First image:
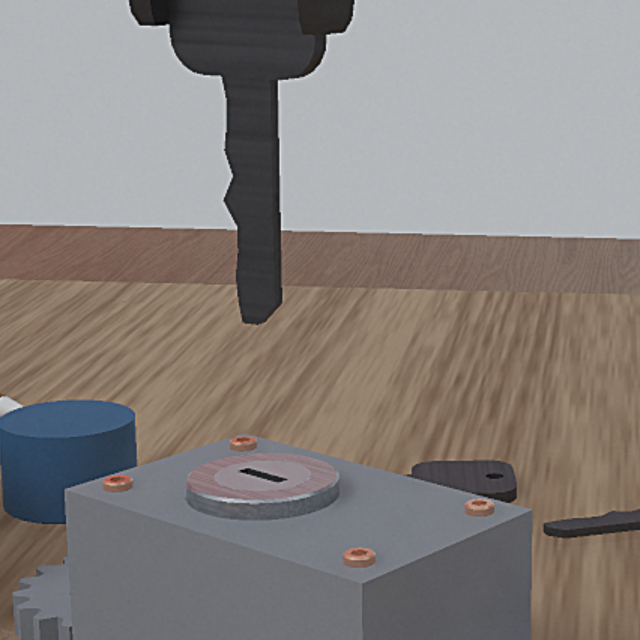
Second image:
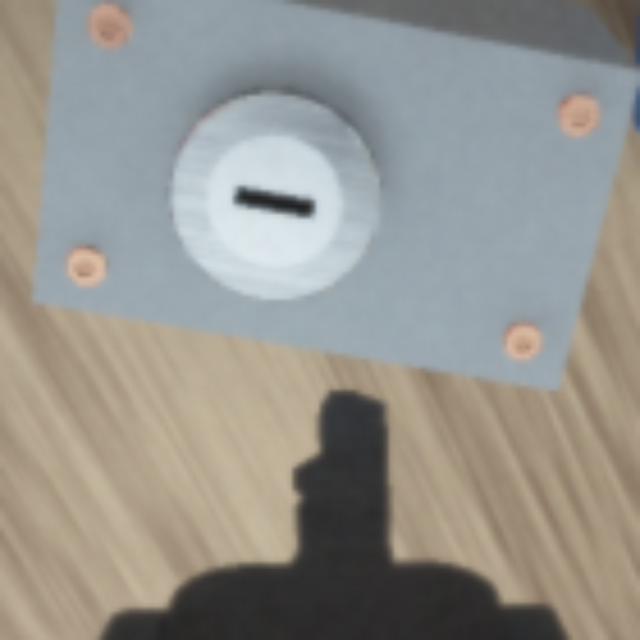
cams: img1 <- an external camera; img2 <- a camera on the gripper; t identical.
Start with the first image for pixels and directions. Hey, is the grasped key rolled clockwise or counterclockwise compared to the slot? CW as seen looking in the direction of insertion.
counterclockwise
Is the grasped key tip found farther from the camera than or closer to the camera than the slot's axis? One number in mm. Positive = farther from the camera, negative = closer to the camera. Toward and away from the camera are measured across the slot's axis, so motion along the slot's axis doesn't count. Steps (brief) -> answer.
The first image: tip at (253, 322), slot at (262, 475)
The second image: tip at (342, 400), slot at (274, 202)
Let g be the gap along the axis, d the offset away from the first image's camera, and s the offset to the right in the first image
s ≈ -0.7 mm
In the first image it looks 20.9 mm out along the axis: 0.95 g + 0.31 d = 20.9
In the second image it looks 16.6 mm out along the axis: 0.28 g - 0.65 d - 0.71 s = 16.6
Solving: g = 26.4 mm, d = -13.4 mm
Answer: -13.4
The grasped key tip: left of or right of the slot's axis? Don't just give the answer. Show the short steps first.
Tip at (253, 322), slot at (262, 475)
Gap along the axis ≈ 26.5 mm
Pushed straight in, it lands at (258, 505)
Its miss has a component of 4.7 px left
Scale that way ≈ 7.02 px/mm
Offset = 4.7 / 7.02 = 0.7 mm
Answer: left
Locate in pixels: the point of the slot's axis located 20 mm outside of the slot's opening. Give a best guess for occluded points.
(259, 344)
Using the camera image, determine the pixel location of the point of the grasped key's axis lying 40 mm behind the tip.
(246, 25)
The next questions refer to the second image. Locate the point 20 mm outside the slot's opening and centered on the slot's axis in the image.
(263, 262)
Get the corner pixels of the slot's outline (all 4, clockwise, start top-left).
(235, 184), (316, 199), (313, 219), (232, 204)
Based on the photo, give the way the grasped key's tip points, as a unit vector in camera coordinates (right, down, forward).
[-0.02, -0.46, 0.89]
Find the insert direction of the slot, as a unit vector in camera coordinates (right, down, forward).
[-0.02, -0.47, 0.88]
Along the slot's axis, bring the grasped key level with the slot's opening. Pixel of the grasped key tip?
(344, 303)
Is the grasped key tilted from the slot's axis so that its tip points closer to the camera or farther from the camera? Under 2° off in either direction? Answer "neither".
neither
